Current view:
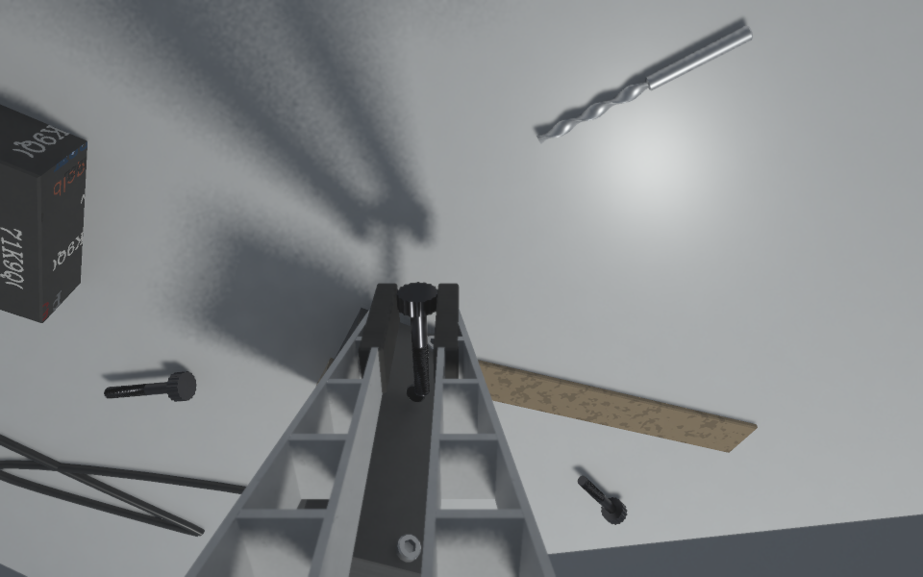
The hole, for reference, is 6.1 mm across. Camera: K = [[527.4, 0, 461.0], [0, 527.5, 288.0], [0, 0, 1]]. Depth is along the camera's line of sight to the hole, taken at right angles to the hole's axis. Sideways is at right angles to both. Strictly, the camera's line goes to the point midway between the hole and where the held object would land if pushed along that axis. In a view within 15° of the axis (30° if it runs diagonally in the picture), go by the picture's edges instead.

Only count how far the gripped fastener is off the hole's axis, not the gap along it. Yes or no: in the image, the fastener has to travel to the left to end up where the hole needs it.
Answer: Yes
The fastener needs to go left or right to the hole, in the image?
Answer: Left
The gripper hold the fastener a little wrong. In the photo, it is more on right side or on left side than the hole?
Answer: Right side
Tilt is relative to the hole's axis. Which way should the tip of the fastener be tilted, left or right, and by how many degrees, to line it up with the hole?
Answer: Left, 29 degrees
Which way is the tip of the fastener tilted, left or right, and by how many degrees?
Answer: Right, 29 degrees
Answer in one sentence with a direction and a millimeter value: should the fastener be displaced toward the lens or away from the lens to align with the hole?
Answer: It should be displaced 2.0 mm away from the lens.
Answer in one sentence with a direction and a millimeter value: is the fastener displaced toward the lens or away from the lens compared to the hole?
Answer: It is displaced 2.0 mm toward the lens.
